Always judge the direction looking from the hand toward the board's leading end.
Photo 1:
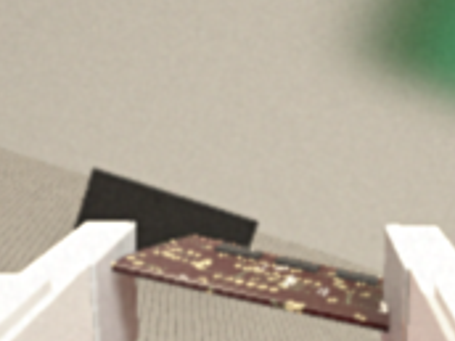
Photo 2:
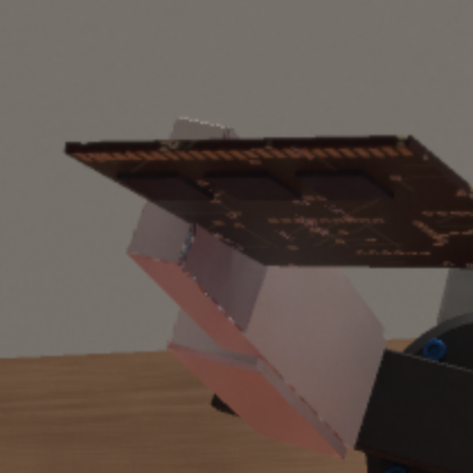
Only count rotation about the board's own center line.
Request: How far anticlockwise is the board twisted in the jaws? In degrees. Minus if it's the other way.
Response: -11

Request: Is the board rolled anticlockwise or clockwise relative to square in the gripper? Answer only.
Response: clockwise

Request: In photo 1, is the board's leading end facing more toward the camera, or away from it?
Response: away
